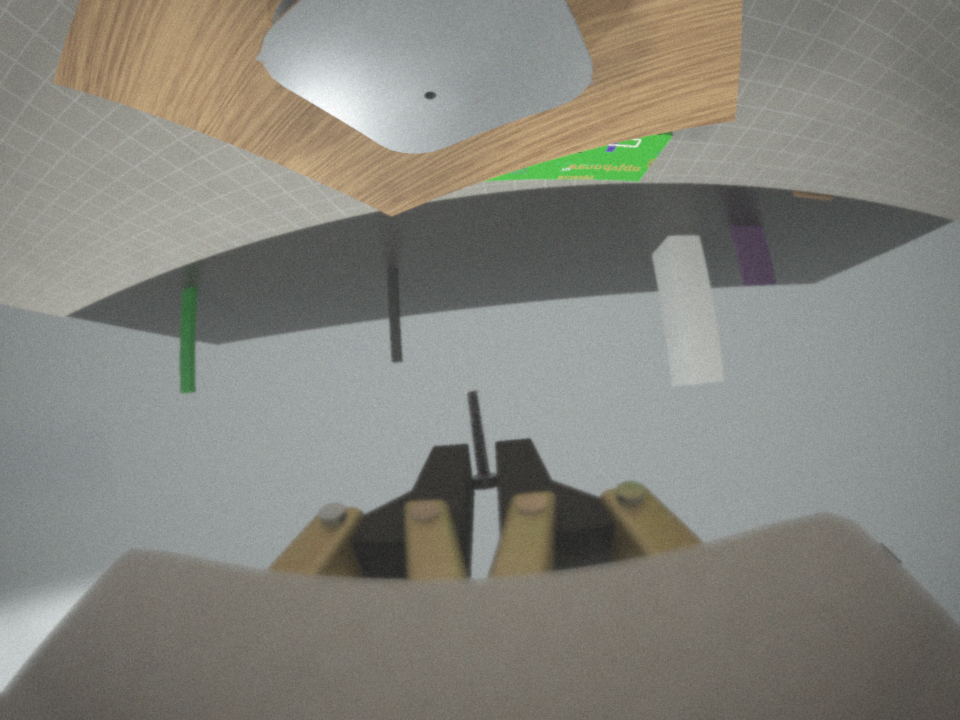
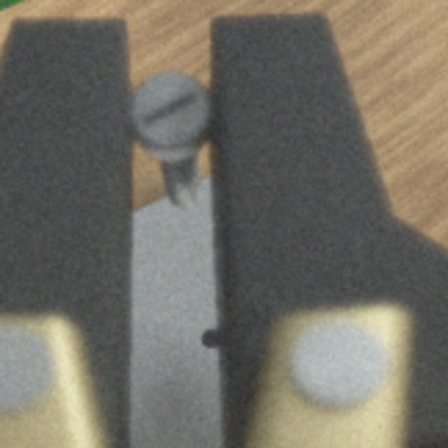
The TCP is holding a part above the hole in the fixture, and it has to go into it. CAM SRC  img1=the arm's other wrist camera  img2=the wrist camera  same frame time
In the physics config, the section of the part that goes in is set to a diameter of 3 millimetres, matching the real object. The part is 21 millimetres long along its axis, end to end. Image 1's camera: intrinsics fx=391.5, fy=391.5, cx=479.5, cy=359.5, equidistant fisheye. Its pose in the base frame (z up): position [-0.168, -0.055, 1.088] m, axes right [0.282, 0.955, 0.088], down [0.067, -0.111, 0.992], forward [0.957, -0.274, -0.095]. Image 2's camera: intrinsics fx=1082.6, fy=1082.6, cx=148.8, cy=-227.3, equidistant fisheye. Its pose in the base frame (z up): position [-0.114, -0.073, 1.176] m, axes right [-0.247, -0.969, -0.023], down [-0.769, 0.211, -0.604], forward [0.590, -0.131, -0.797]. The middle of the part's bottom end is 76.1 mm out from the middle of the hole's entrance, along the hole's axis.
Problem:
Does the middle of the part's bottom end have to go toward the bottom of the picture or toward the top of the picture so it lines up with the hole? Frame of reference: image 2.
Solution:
Down
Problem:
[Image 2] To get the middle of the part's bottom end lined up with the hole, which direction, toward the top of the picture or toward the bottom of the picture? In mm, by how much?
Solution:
2.9 mm down
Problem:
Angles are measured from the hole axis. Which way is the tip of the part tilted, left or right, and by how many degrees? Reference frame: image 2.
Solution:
Right, 3.0 degrees
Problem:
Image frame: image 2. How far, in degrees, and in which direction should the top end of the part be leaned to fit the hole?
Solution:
3.0° to the right
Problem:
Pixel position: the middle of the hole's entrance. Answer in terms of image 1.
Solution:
(430, 95)
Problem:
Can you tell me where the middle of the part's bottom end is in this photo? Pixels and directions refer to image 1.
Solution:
(471, 390)
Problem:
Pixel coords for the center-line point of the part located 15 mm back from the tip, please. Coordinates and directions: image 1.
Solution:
(481, 461)
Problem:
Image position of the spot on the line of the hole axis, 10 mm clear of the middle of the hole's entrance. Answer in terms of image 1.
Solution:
(431, 122)
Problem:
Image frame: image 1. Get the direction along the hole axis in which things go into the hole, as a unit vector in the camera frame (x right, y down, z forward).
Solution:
[-0.09, -0.99, 0.09]
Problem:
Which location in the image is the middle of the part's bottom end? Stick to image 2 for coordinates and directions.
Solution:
(184, 192)
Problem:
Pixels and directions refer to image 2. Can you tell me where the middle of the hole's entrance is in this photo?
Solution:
(212, 338)
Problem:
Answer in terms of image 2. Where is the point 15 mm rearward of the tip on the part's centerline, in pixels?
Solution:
(174, 135)
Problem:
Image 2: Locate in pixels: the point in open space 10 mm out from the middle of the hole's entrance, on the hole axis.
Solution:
(214, 329)
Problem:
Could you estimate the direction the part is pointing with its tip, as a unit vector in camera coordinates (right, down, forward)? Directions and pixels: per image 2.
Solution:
[0.08, 0.61, 0.79]
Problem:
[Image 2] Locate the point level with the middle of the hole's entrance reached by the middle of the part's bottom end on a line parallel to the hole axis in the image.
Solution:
(181, 320)
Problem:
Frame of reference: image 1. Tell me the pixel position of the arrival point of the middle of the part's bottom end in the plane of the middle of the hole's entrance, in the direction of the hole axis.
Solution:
(448, 100)
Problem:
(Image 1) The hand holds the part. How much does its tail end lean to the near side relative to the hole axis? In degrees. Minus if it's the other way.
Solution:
-0.5
